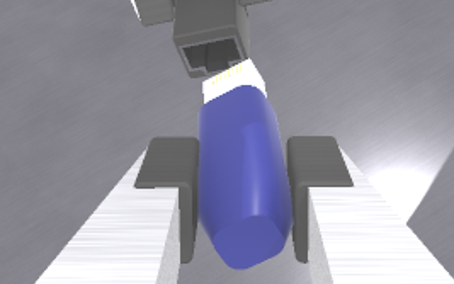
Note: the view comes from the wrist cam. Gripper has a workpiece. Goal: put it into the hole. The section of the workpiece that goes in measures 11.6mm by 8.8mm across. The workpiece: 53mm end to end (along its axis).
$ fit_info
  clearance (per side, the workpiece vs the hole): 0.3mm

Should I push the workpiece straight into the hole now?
Not yet. Tilt the workpiece's rear end 19 deg away from the viewer, pivoting on its tip. Turn it 14 deg clockwise, as seen from its rear end. Move the workpiece 4.9 mm to the left and 1.3 mm away from the viewer. Then push it straight in.

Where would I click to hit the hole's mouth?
(212, 53)

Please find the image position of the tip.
(233, 81)

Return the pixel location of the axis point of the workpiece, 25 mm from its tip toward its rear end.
(239, 143)

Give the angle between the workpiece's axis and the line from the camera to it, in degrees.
28

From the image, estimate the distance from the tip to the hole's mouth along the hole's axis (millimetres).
10.0

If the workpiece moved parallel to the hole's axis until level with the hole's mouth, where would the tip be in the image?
(233, 49)

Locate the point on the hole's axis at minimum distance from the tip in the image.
(211, 85)
